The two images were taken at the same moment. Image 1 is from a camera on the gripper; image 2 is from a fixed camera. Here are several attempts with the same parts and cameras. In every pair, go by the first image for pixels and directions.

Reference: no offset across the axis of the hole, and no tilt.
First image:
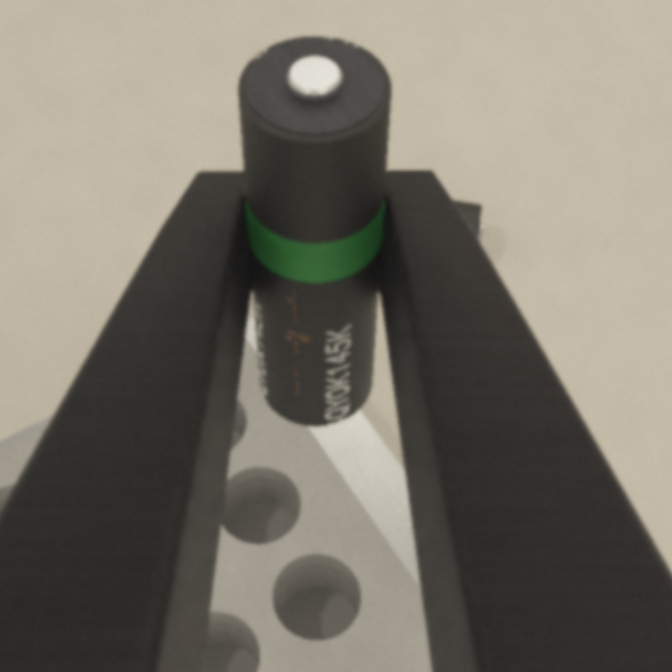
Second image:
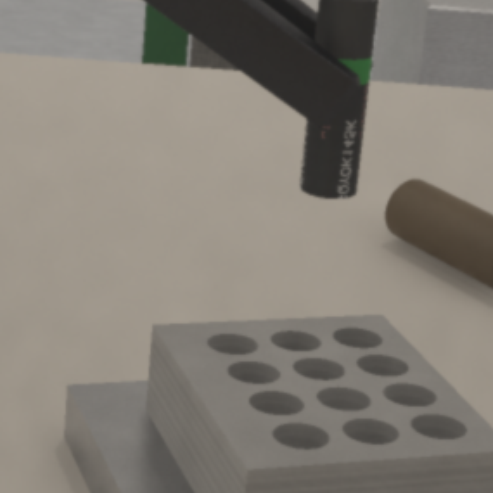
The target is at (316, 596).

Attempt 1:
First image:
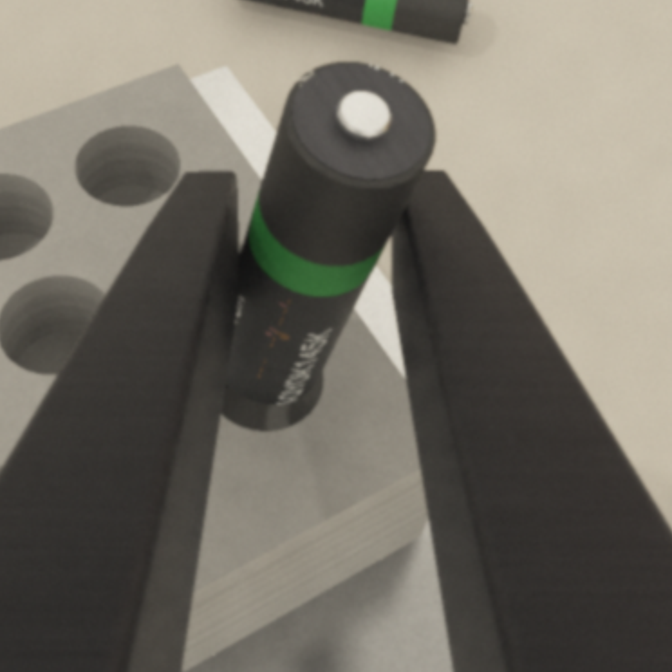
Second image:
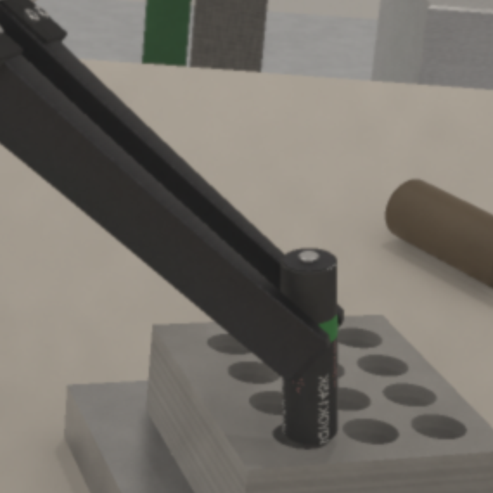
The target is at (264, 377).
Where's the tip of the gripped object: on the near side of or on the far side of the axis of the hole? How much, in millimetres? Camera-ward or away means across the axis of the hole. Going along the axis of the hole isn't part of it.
Far side, 2.4 mm
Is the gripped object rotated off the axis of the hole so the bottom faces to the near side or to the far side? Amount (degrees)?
Far side, 4°
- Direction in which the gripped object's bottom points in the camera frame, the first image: [-0.19, 0.52, 0.83]

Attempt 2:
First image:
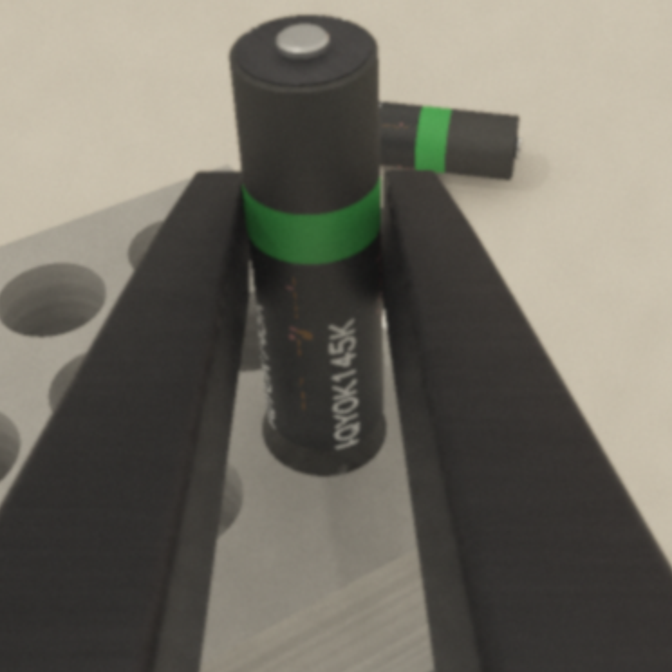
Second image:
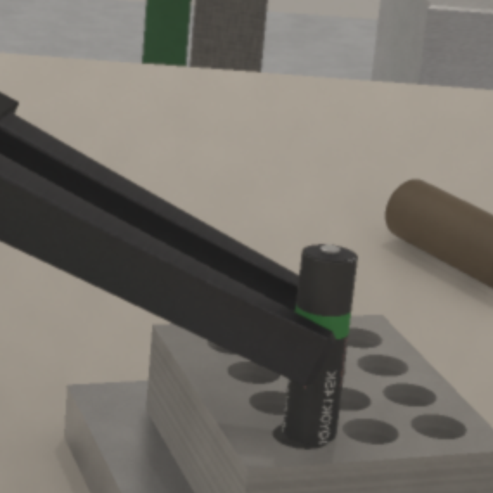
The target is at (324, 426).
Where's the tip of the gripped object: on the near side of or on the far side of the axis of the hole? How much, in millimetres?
Far side, 2.1 mm
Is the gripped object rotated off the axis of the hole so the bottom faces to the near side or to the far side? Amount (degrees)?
0°
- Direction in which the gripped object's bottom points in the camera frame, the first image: [0.06, 0.78, 0.62]

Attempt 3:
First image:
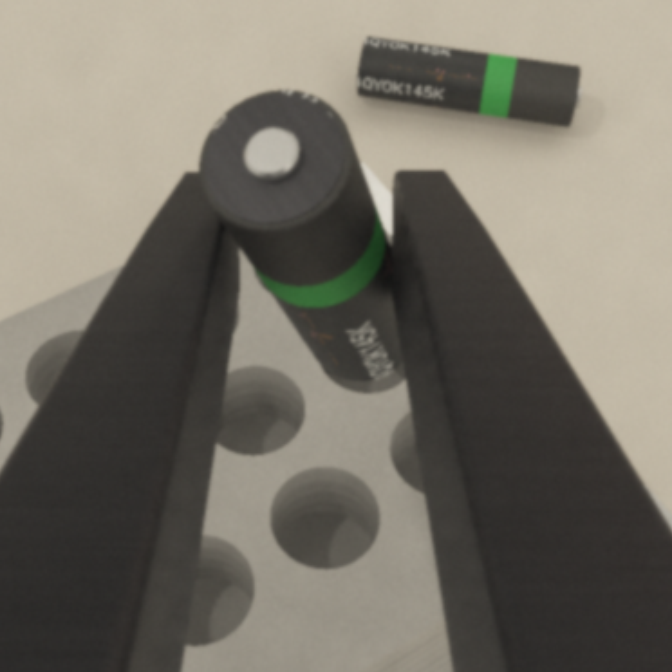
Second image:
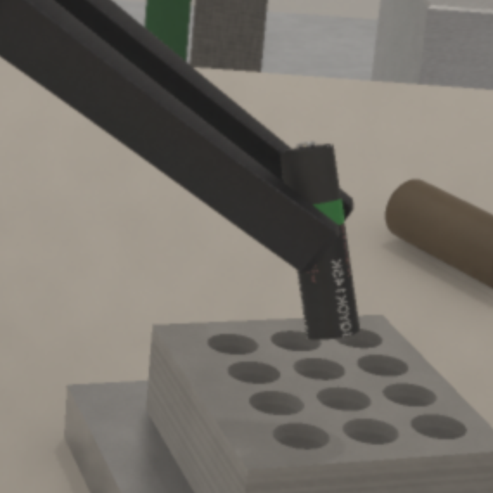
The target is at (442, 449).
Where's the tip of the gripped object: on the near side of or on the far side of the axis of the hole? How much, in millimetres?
Far side, 2.1 mm
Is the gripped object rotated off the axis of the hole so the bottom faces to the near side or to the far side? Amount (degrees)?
Far side, 18°
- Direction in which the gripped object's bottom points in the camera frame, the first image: [0.21, 0.39, 0.89]

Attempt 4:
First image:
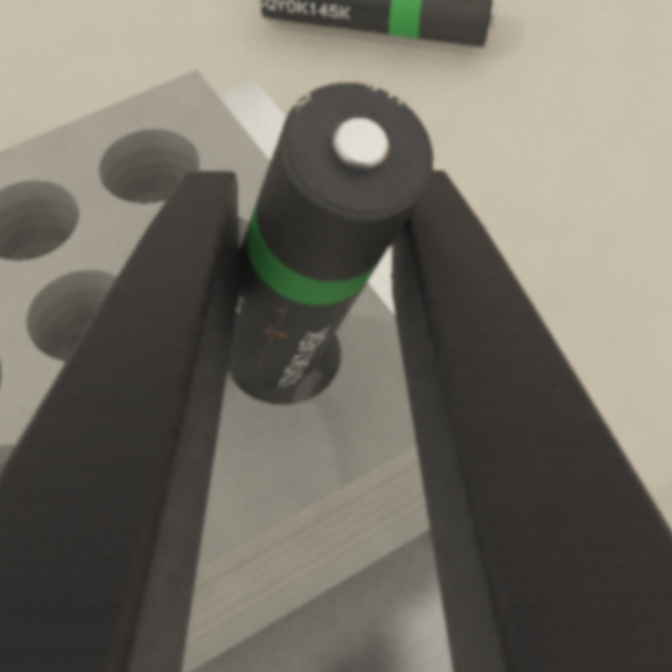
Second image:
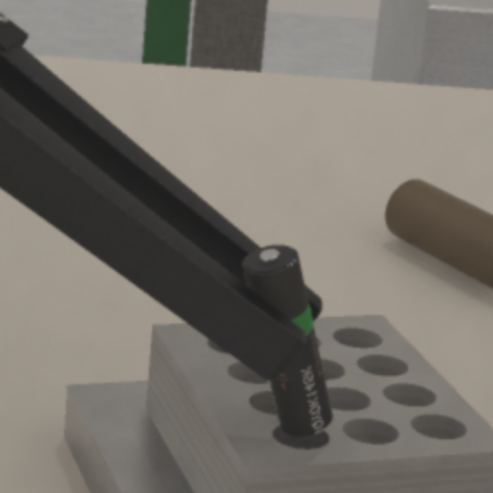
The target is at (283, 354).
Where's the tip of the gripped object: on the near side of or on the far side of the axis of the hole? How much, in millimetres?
Far side, 0.8 mm
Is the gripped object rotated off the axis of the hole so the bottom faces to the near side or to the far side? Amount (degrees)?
Far side, 15°
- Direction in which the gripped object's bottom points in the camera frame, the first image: [-0.18, 0.43, 0.89]

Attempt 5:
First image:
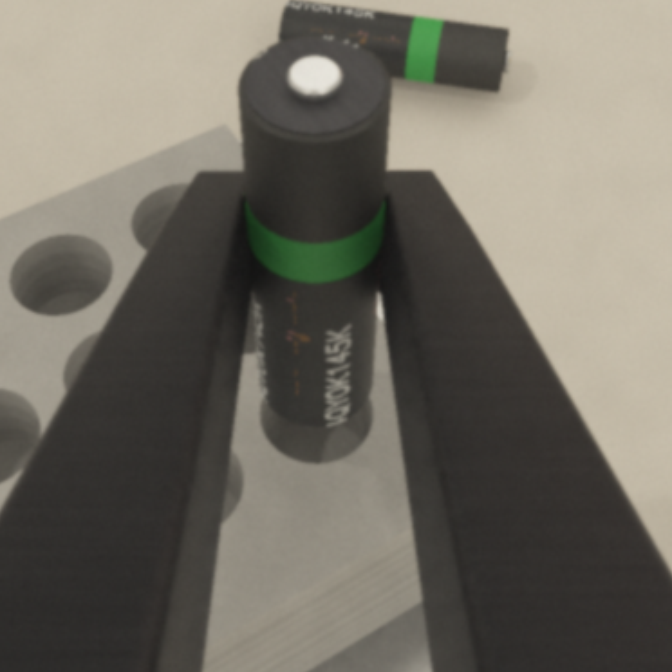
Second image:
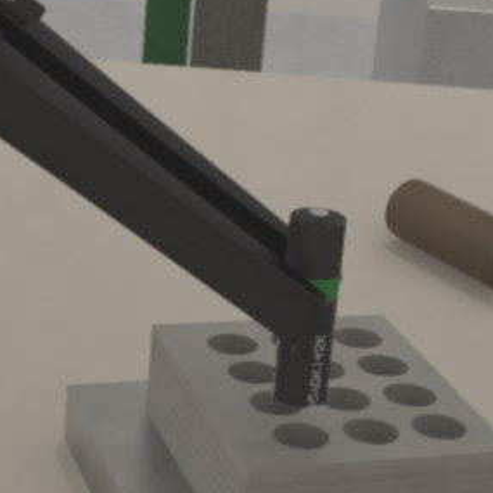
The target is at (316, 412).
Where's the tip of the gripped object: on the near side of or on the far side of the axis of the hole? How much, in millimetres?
Near side, 1.7 mm
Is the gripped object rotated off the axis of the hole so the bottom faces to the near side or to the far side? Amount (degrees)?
0°
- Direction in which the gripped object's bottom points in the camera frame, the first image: [0.02, 0.65, 0.76]
